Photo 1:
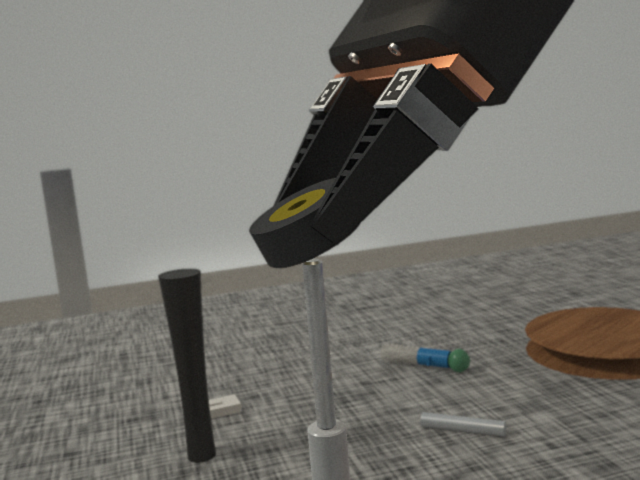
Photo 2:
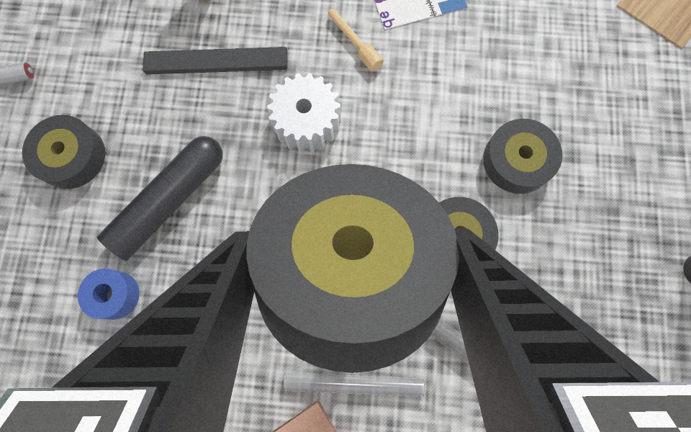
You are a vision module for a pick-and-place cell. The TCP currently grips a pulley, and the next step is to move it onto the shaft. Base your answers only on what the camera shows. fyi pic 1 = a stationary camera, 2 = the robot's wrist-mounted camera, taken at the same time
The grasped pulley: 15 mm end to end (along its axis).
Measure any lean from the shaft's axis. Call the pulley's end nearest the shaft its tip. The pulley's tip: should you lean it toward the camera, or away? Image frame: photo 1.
toward

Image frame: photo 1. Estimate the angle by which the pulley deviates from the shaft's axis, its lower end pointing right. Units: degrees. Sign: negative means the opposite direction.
23

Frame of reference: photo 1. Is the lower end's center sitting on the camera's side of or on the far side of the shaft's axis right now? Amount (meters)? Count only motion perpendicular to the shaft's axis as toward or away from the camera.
0.001 m to the camera's side

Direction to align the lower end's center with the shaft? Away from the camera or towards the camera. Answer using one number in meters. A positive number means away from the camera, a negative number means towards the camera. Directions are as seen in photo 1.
0.001
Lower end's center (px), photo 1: x=315, y=239
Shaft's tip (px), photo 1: x=312, y=260
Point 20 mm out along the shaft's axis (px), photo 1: x=307, y=207
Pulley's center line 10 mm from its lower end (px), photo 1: x=303, y=216
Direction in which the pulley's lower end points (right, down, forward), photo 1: [0.45, 0.84, 0.28]
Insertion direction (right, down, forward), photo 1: [0.08, 0.98, 0.19]
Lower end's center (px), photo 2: x=351, y=281
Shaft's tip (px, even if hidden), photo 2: x=357, y=277
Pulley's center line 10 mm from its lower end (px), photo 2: x=352, y=256
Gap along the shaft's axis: 0.008 m
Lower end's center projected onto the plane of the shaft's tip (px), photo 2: x=351, y=284
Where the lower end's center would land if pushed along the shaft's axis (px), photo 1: x=317, y=260
